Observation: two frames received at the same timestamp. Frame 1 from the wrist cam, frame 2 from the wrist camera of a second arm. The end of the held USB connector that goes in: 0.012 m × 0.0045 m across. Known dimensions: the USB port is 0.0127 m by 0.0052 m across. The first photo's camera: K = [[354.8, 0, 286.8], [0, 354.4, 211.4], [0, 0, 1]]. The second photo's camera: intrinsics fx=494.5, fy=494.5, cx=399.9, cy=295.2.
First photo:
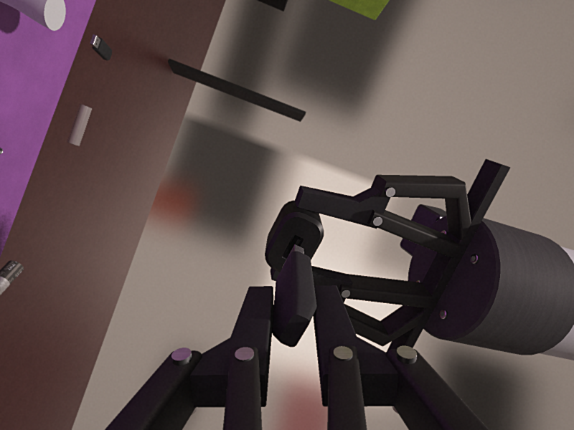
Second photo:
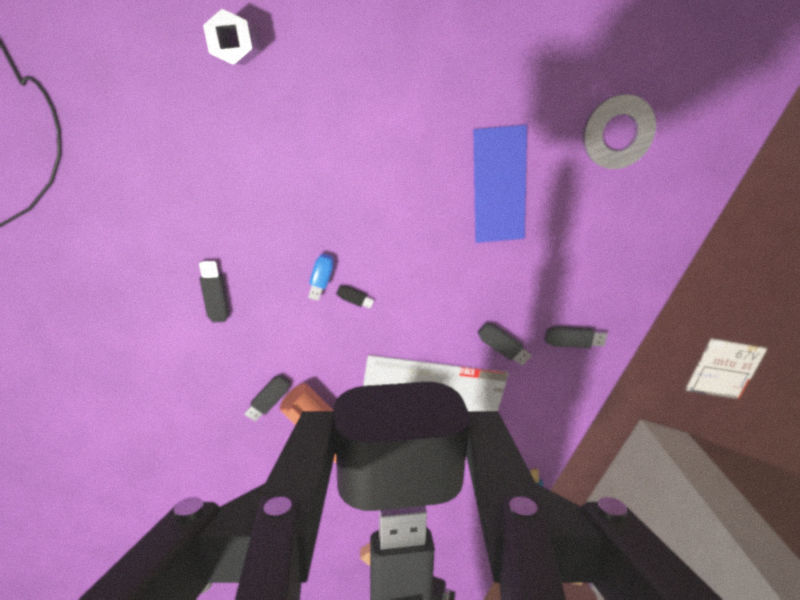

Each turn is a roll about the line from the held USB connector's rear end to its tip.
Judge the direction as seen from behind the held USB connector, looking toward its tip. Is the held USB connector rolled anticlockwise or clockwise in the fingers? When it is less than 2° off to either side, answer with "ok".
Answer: Clockwise
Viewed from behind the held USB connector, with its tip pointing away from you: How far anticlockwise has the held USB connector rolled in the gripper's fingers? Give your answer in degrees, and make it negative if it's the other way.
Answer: -27
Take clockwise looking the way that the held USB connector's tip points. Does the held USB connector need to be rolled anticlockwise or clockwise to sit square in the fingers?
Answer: Anticlockwise
